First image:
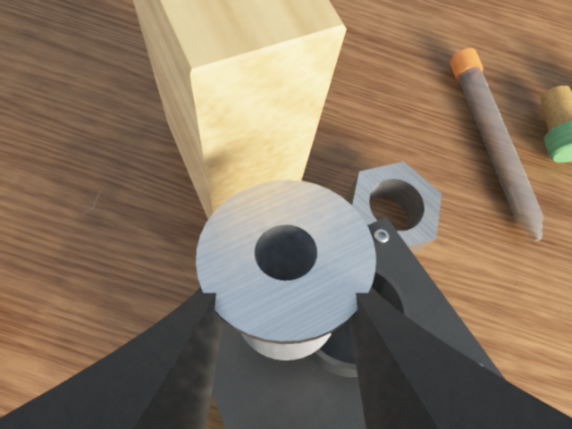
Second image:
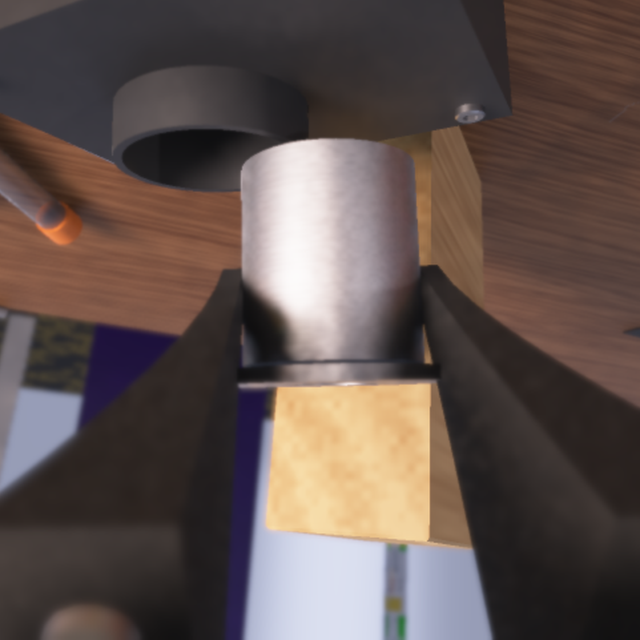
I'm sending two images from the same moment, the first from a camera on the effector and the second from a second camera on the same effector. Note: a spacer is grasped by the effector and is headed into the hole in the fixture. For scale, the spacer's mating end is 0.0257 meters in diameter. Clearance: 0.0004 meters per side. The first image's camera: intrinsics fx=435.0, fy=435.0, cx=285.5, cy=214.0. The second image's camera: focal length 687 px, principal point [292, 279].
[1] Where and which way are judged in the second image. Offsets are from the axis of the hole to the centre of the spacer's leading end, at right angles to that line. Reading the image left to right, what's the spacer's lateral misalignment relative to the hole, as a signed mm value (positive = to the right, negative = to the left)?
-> +17 mm
